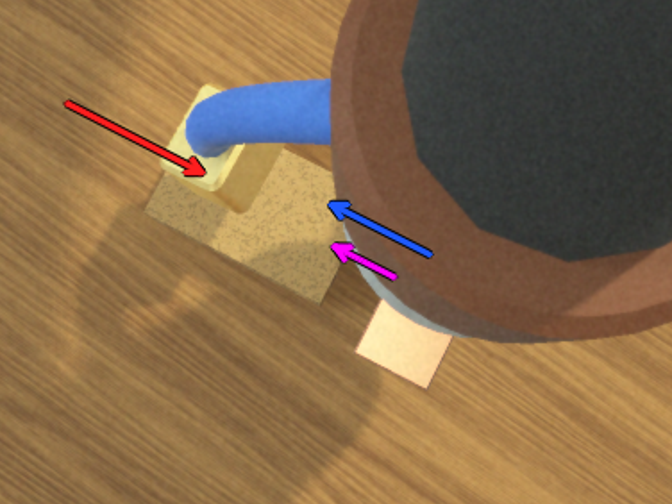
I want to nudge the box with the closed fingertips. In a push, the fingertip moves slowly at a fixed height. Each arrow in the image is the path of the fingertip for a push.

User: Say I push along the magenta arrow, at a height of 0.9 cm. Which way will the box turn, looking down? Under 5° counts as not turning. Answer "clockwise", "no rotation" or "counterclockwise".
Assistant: no rotation
